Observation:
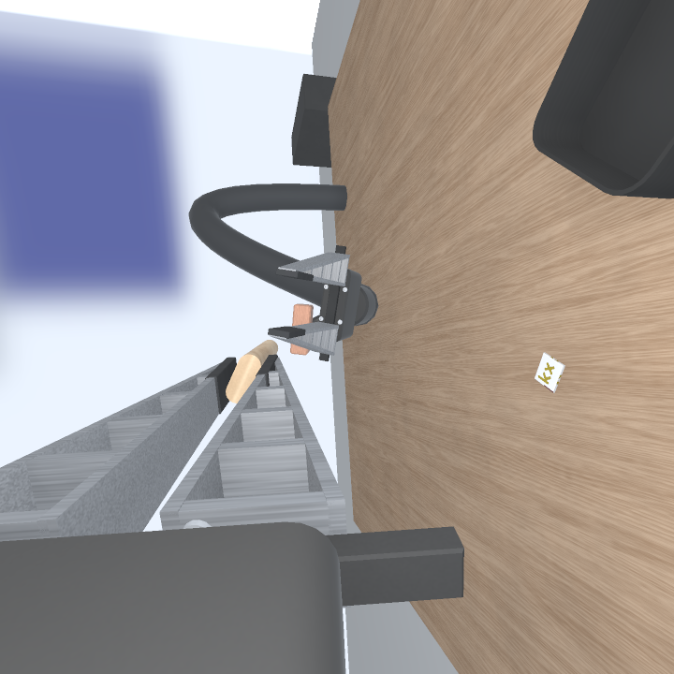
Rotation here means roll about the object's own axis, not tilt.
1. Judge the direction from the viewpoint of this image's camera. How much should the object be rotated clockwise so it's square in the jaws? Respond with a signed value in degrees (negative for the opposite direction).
-28
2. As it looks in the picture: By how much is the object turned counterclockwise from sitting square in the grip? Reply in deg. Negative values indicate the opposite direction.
-28
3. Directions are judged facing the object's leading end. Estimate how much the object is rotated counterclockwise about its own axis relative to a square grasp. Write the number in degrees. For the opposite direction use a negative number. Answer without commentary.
28
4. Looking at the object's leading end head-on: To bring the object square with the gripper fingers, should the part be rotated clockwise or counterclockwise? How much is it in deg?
clockwise, 28 deg
